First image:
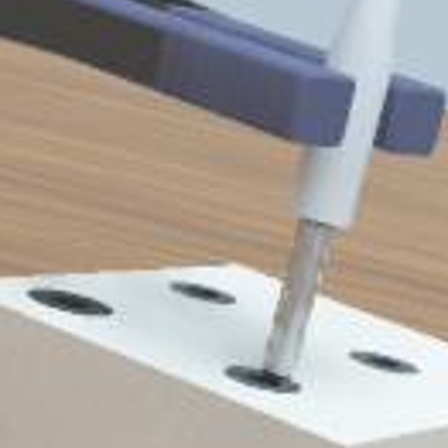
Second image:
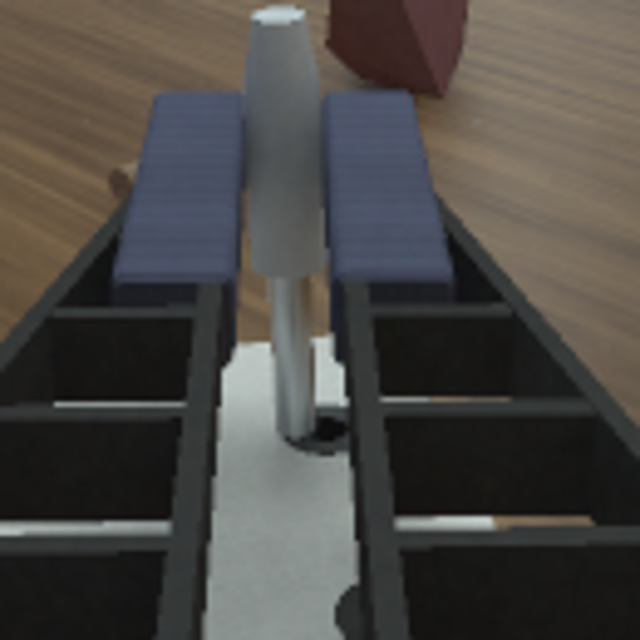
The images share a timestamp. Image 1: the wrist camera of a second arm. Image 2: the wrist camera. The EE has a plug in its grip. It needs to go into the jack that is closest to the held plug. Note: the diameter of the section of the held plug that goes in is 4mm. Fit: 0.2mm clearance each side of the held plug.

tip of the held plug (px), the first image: (276, 375)
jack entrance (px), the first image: (262, 380)
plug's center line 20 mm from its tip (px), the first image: (323, 199)
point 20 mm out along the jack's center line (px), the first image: (305, 201)
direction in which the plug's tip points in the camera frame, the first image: [-0.26, 0.90, 0.36]
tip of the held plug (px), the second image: (296, 432)
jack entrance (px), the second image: (326, 429)
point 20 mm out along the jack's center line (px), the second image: (328, 240)
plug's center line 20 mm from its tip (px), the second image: (288, 242)
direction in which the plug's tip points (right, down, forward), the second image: [0.03, 0.95, 0.30]
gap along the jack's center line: 0.2 mm
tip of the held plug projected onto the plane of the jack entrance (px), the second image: (296, 434)
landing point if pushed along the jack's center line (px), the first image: (276, 377)
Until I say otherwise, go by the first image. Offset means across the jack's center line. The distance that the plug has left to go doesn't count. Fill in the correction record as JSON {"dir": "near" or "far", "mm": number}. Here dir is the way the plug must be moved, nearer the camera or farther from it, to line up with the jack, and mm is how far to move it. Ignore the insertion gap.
{"dir": "near", "mm": 2.7}
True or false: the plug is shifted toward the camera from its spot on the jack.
False
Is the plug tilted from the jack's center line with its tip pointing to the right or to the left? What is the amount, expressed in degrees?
1 deg left
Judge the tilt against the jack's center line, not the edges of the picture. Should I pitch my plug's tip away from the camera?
Yes.
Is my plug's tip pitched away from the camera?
No.
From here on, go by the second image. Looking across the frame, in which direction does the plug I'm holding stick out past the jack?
To the left.
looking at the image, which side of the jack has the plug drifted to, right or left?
left
